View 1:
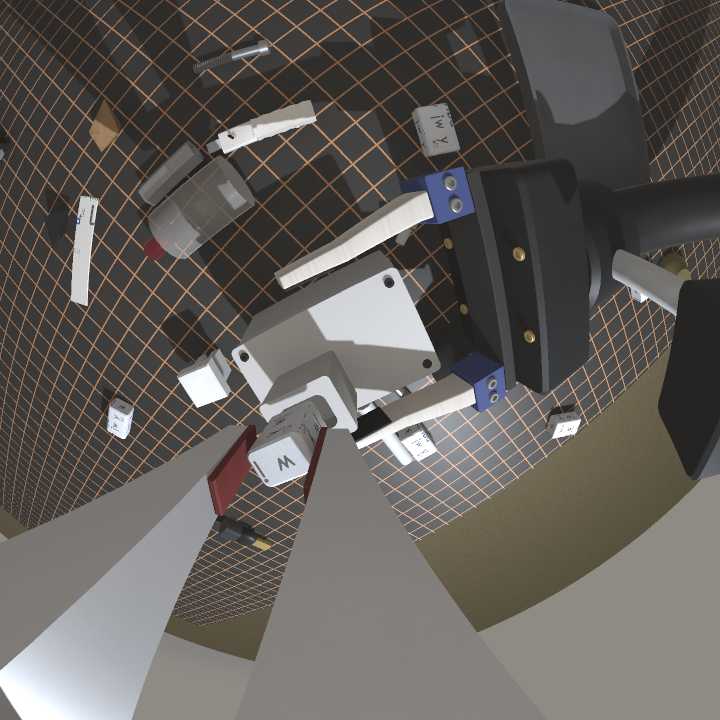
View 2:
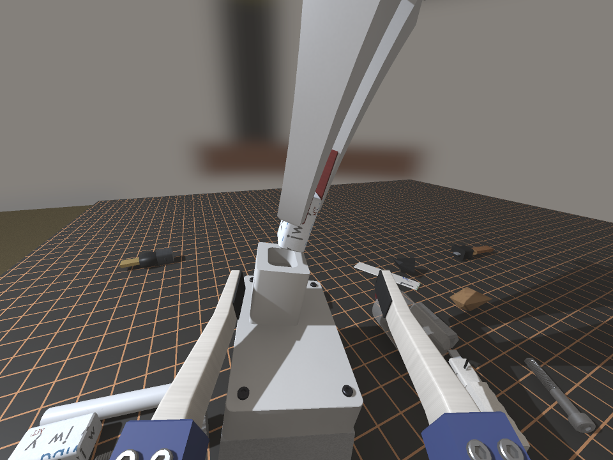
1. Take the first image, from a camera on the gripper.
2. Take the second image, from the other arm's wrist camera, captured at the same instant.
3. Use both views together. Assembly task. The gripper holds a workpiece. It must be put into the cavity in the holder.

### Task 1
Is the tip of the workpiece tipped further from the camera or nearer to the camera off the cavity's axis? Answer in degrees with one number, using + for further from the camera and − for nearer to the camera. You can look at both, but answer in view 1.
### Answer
6
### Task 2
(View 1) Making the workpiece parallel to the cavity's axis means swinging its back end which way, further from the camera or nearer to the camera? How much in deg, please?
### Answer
6 degrees further
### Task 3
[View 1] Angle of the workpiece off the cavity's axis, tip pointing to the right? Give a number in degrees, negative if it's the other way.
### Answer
3
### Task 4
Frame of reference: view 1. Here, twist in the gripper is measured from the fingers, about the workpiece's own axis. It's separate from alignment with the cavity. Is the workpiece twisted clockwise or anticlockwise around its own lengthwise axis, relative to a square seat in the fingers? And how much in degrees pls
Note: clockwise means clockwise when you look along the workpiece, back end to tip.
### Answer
26 degrees anticlockwise
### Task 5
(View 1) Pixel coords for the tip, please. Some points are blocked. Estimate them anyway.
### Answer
(298, 424)
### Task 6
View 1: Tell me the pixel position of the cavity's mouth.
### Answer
(307, 418)
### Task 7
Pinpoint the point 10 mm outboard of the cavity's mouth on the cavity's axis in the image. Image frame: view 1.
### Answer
(304, 432)
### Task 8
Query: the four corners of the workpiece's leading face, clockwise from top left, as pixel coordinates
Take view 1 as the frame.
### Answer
(270, 419), (310, 400), (327, 428), (286, 446)
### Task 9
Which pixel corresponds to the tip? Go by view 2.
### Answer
(289, 242)
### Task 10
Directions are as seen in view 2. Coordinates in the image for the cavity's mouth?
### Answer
(282, 256)
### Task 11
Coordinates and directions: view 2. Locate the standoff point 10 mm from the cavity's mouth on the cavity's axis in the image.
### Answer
(285, 238)
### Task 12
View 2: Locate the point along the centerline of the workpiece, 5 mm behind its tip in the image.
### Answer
(292, 233)
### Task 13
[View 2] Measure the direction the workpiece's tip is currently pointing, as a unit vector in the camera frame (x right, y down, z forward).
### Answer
[-0.31, 0.89, 0.34]
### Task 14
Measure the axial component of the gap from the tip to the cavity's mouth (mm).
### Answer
7.6
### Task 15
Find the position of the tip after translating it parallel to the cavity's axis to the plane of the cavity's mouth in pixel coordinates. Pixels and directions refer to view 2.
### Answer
(287, 256)
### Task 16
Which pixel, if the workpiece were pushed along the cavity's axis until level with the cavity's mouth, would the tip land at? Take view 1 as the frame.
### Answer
(301, 414)
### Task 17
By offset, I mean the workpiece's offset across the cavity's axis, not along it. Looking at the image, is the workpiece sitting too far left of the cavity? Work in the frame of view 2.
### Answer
No
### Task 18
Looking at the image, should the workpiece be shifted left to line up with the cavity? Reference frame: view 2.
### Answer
Yes
